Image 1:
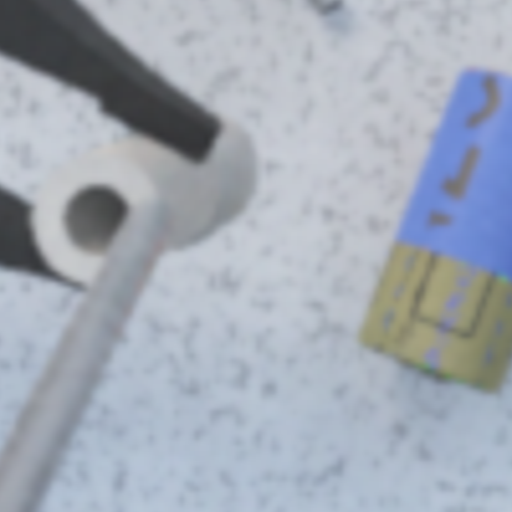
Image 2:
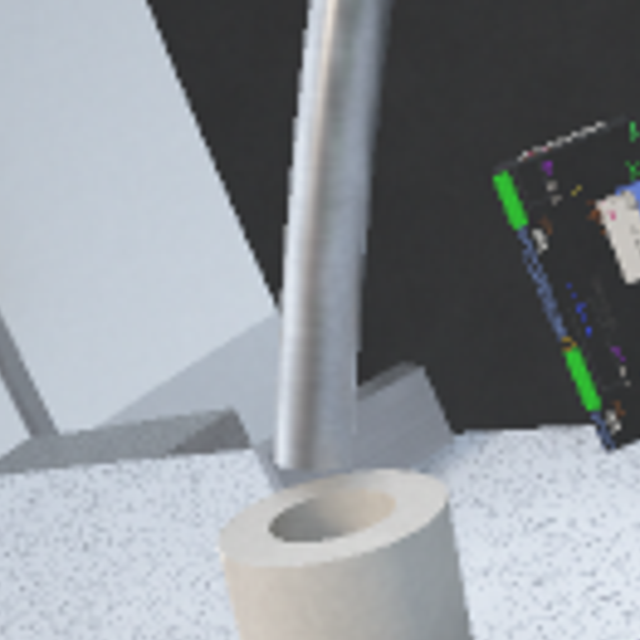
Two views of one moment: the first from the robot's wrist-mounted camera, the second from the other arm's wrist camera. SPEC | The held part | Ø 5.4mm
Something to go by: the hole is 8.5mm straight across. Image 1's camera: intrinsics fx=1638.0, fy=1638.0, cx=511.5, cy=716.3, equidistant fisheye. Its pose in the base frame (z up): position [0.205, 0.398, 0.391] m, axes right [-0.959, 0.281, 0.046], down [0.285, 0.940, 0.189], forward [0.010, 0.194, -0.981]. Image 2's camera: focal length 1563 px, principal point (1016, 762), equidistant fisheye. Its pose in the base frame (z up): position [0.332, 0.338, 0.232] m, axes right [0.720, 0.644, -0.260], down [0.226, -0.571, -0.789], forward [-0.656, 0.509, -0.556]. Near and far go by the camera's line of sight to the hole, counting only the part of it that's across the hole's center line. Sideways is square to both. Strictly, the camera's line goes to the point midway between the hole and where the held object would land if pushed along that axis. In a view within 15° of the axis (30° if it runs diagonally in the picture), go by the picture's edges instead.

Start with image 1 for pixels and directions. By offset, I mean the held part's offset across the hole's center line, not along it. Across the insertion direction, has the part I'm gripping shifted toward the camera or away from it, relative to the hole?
It has shifted toward the camera.
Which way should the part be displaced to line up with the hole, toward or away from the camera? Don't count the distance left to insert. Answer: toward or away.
away
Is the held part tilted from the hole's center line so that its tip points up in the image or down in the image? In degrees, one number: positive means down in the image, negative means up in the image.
-13
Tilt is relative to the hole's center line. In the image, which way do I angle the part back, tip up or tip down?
Tip down
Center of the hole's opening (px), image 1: (97, 219)
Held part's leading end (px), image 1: (152, 219)
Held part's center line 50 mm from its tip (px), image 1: (44, 429)
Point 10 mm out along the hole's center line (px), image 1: (71, 233)
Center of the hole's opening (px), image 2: (332, 515)
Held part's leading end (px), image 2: (312, 460)
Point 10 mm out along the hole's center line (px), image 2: (305, 367)
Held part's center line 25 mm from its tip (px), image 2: (340, 89)
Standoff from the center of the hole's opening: 1.6 mm
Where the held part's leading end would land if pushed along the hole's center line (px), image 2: (316, 483)
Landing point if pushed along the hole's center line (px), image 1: (156, 217)
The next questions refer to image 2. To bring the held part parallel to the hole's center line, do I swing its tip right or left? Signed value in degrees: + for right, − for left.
13
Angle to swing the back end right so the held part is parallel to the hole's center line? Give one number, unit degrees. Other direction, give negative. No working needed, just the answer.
-13
